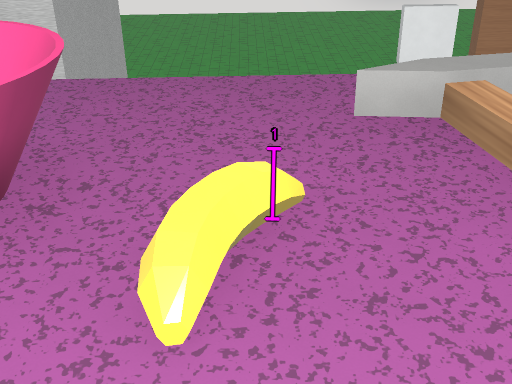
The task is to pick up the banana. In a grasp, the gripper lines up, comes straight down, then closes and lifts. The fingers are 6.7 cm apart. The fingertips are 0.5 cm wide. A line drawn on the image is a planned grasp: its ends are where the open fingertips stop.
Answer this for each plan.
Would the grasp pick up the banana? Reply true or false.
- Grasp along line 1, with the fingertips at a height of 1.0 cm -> false
